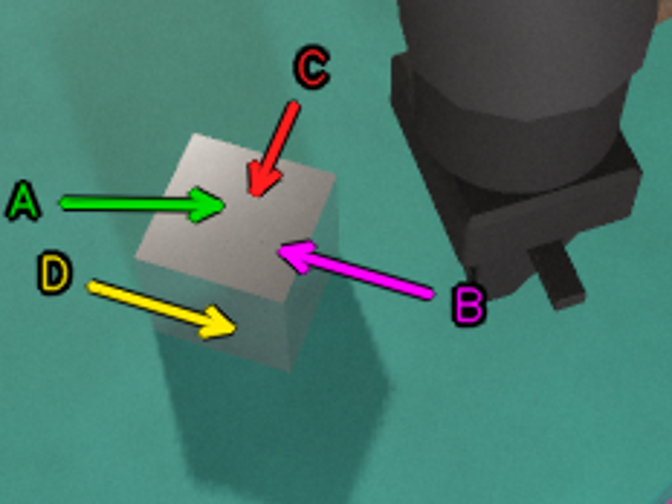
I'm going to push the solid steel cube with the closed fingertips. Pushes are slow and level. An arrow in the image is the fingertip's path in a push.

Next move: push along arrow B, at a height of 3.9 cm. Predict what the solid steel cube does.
It slides along with almost no turn.
